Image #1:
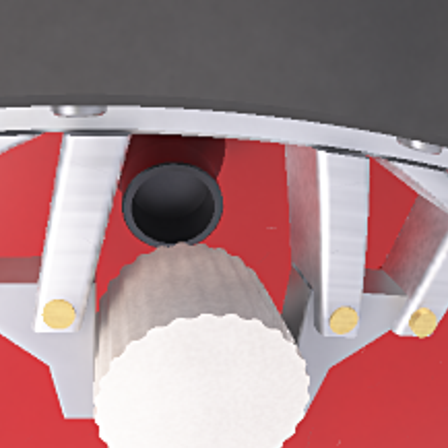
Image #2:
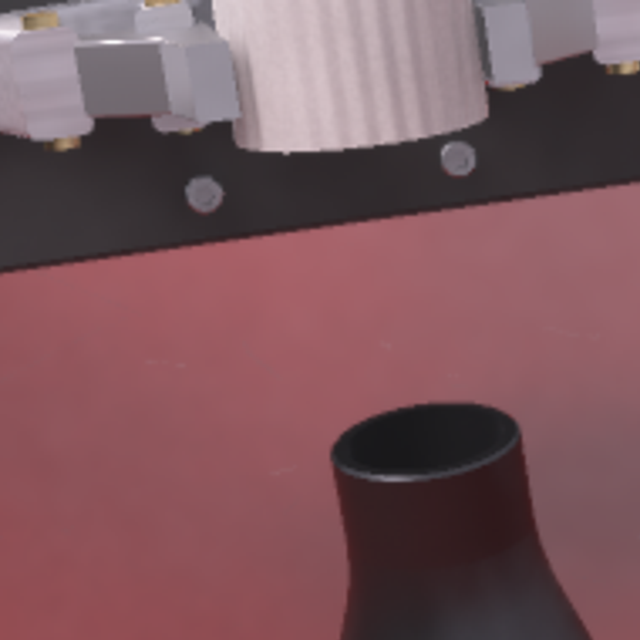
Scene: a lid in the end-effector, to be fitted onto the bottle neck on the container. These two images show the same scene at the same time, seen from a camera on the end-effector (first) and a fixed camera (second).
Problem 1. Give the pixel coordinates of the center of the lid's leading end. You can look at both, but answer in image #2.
(362, 128)
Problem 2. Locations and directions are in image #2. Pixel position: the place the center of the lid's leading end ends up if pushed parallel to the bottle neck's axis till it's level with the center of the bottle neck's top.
(416, 439)
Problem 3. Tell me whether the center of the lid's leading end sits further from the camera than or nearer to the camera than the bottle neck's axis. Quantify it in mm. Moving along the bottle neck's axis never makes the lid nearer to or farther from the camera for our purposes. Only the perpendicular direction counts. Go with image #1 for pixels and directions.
0.3 mm nearer
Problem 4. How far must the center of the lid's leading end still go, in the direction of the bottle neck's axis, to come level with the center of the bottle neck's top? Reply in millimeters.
42.1 mm
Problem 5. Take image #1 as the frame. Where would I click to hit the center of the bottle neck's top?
(173, 208)
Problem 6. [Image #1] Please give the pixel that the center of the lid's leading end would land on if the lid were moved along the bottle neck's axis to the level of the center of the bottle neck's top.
(168, 208)
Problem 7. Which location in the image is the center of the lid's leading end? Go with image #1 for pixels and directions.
(183, 324)
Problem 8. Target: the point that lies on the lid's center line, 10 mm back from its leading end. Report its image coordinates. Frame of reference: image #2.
(350, 47)
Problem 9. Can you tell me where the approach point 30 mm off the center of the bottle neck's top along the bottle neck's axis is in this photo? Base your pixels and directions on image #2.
(387, 219)
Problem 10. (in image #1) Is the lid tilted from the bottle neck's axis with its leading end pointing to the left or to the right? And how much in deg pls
4° left
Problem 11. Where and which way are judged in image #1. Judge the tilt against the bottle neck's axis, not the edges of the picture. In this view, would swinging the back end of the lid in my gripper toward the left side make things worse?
No
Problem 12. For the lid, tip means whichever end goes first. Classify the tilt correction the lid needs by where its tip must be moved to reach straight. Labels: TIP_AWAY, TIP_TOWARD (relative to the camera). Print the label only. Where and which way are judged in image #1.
TIP_TOWARD
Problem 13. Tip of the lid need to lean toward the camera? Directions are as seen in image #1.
Yes
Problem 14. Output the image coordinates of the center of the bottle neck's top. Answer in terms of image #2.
(425, 438)
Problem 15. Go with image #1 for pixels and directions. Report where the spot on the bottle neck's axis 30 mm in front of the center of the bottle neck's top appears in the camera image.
(184, 283)
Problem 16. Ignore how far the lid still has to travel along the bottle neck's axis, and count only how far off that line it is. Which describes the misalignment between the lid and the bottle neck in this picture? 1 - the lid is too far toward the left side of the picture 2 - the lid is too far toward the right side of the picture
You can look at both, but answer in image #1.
1
